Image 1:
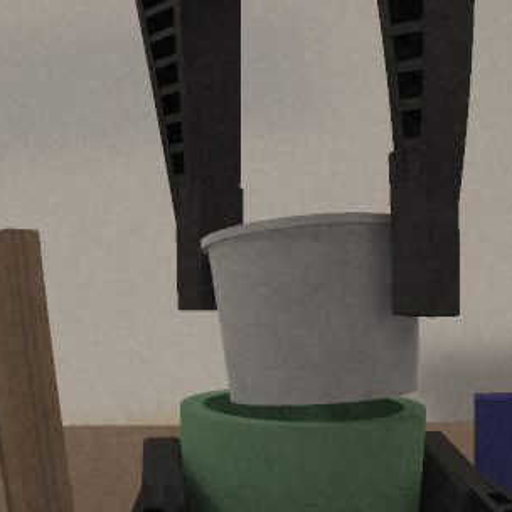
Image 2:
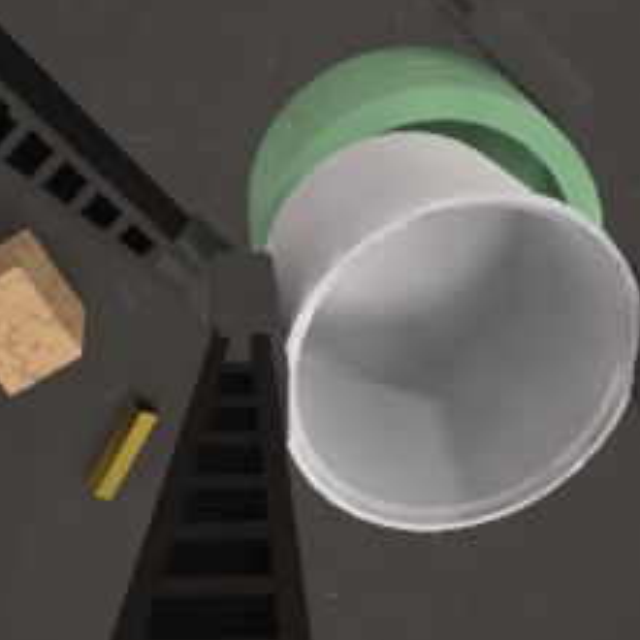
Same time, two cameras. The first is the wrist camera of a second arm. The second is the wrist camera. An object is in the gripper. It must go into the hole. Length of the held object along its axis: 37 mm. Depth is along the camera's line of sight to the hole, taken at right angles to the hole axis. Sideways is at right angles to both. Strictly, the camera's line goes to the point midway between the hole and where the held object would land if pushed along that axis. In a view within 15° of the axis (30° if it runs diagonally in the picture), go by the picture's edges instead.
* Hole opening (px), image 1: [303, 402]
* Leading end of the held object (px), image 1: [324, 393]
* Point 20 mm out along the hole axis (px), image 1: [304, 319]
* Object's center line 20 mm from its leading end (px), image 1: [318, 306]
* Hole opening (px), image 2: [434, 260]
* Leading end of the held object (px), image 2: [398, 262]
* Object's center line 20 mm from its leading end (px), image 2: [433, 318]
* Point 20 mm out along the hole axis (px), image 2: [459, 315]
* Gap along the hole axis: 3.1 mm
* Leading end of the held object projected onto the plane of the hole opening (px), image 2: [394, 254]
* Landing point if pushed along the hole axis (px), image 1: [324, 406]

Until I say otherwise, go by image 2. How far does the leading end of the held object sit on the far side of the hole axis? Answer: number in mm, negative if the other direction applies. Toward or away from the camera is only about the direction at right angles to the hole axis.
-3.9

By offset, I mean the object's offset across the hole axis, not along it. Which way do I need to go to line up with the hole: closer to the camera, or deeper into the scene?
Deeper into the scene.

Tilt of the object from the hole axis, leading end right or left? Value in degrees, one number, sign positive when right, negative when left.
-5

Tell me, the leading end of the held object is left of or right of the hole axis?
Left

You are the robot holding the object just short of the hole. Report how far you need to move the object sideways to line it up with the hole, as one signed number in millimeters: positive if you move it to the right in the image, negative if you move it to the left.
+5.5 mm
